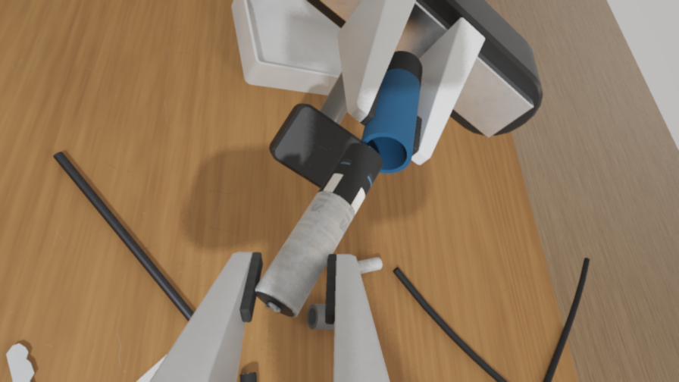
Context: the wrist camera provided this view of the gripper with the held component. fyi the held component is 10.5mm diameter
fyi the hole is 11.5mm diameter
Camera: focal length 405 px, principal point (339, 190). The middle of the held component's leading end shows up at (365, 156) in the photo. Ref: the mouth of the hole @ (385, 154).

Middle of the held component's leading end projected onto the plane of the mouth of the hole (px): (366, 151)
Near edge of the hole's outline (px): (389, 137)
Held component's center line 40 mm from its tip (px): (284, 288)
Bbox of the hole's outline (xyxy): [363, 136, 407, 170]

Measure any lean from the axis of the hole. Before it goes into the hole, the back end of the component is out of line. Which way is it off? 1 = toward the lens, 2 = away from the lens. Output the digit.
2

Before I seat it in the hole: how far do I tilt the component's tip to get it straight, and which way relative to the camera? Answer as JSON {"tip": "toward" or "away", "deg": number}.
{"tip": "away", "deg": 11.0}
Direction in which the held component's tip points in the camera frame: [0.46, -0.74, 0.49]

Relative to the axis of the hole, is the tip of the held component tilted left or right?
Right

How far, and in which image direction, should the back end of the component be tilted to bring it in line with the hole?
15.1° to the right

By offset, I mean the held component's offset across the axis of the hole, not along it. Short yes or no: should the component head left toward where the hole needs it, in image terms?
No

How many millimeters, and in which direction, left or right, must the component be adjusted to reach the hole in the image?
5 mm, right
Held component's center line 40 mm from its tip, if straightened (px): (332, 291)
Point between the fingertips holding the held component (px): (295, 258)
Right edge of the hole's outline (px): (406, 158)
